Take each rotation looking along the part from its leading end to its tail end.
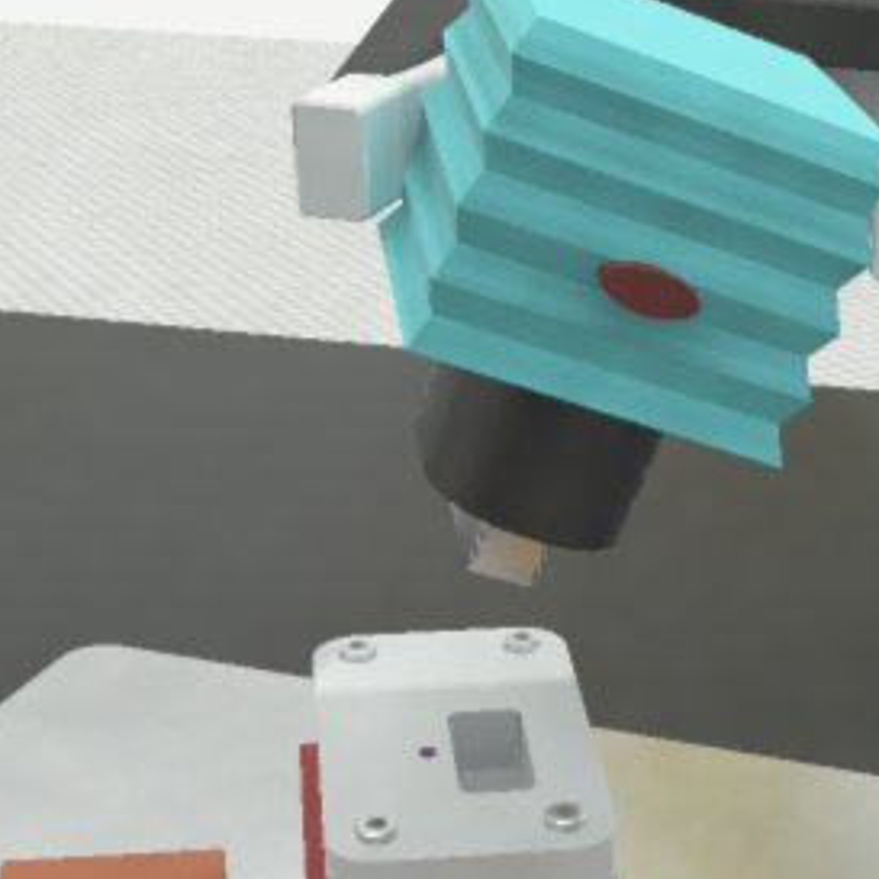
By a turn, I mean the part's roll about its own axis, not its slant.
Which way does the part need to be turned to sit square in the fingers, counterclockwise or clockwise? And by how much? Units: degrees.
counterclockwise, 30 deg
